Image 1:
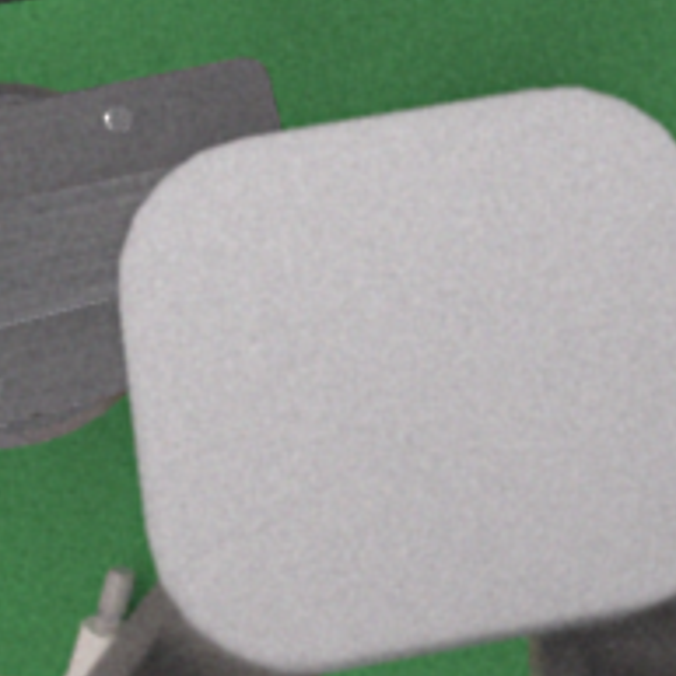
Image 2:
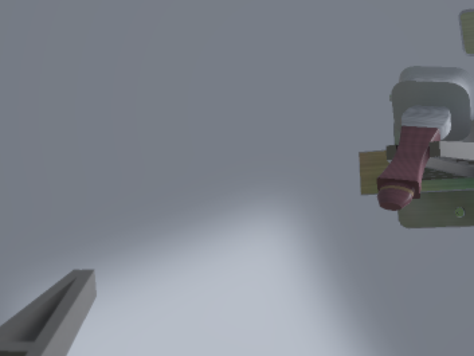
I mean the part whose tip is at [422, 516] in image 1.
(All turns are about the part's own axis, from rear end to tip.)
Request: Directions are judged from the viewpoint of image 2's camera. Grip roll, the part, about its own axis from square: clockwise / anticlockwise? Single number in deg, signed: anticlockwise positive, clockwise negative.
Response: -11
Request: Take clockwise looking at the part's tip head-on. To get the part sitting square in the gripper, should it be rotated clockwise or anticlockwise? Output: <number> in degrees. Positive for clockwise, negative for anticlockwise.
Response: -11
